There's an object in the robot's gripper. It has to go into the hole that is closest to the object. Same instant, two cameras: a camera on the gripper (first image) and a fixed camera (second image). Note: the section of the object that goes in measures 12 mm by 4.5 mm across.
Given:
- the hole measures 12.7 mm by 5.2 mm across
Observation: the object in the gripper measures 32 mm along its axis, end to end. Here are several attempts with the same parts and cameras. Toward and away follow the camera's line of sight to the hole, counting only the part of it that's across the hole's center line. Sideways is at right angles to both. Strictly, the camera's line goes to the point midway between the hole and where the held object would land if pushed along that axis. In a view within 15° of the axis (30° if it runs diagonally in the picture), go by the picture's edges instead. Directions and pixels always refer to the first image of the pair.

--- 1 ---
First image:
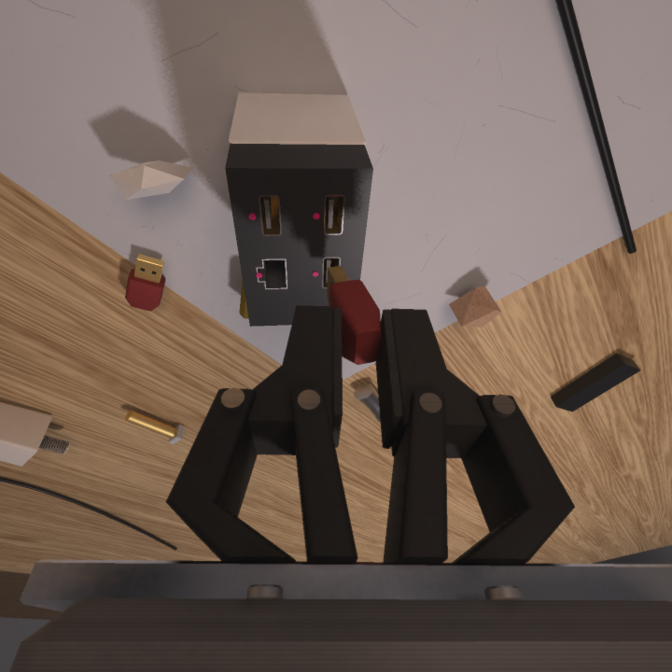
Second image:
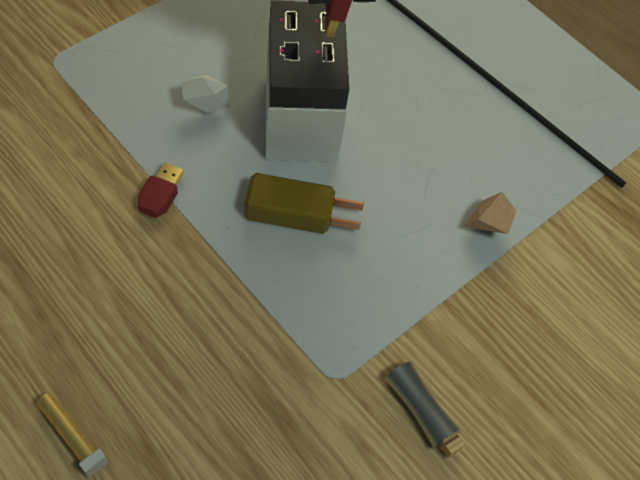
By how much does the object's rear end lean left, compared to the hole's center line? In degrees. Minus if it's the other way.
-11
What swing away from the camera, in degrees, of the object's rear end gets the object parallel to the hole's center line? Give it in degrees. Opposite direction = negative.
5
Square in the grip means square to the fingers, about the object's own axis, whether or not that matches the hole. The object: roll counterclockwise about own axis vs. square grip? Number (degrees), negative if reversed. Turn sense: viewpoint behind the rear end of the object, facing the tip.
2
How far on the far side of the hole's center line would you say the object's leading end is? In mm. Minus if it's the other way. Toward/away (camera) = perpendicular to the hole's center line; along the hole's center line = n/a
-5.2

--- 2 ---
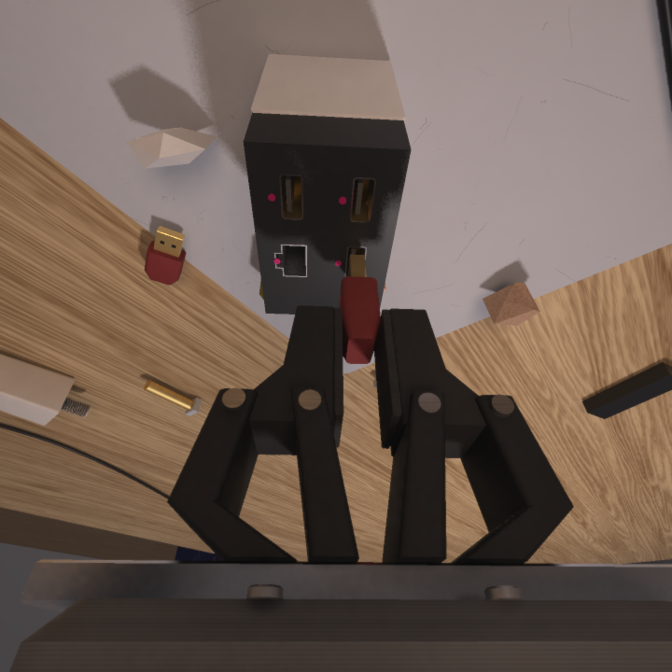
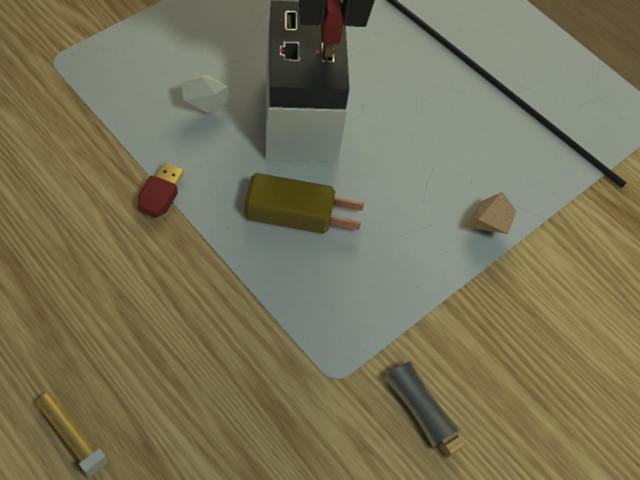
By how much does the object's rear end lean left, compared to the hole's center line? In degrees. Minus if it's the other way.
0
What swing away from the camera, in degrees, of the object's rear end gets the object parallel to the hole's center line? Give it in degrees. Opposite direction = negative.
0
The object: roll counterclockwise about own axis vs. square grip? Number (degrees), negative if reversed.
0
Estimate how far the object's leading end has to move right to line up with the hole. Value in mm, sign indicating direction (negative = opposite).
0.0
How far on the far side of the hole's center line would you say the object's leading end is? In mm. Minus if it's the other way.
0.0

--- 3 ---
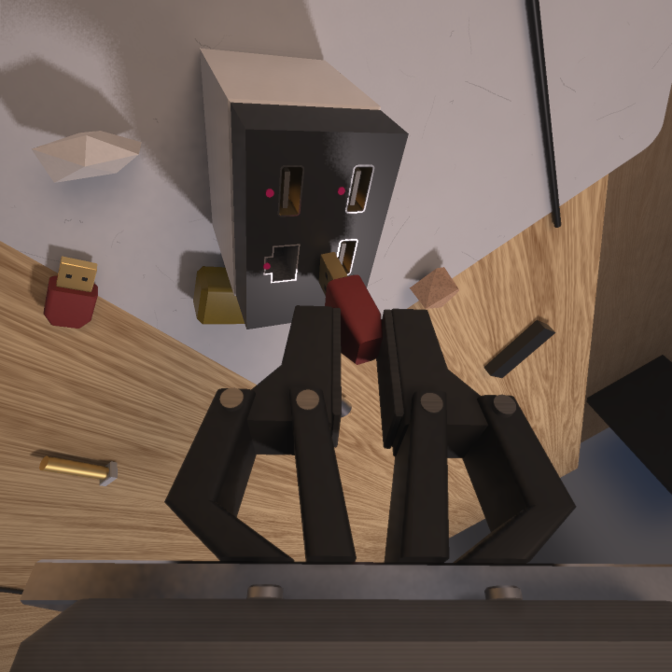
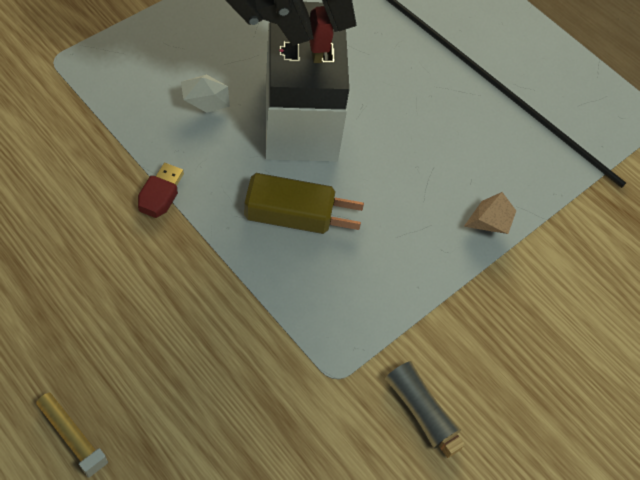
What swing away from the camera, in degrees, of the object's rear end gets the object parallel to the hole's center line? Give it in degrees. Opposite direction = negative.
-7
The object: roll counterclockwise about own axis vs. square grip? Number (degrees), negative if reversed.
-2
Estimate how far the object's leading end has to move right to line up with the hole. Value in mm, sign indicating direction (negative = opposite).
6.4

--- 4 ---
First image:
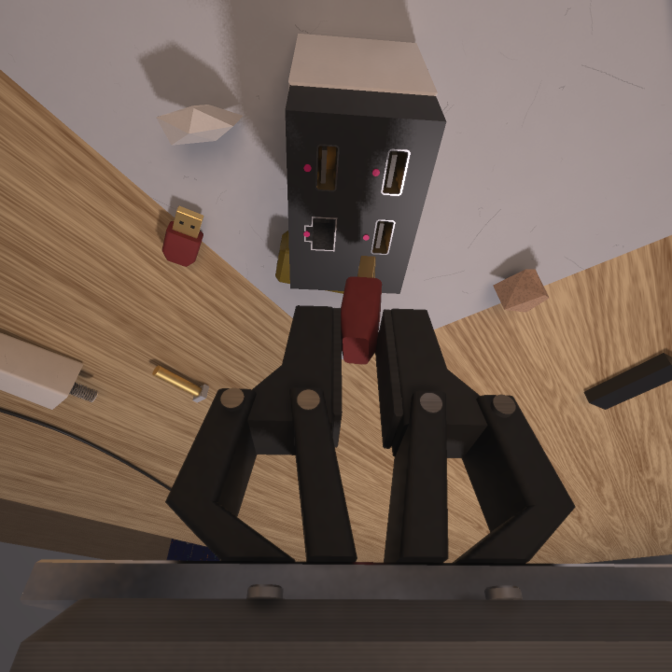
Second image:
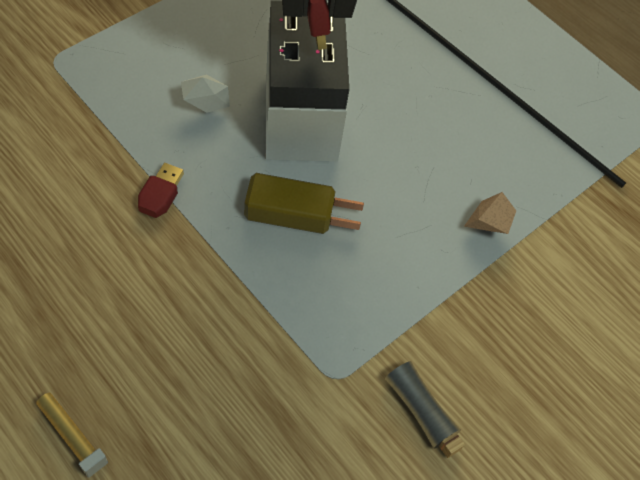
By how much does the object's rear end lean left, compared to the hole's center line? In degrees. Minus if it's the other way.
9
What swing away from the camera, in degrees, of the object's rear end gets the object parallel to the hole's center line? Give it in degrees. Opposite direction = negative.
2
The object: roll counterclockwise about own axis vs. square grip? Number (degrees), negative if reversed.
6
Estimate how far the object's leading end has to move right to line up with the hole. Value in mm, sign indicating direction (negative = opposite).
5.6
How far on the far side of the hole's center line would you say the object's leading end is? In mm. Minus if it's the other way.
2.6
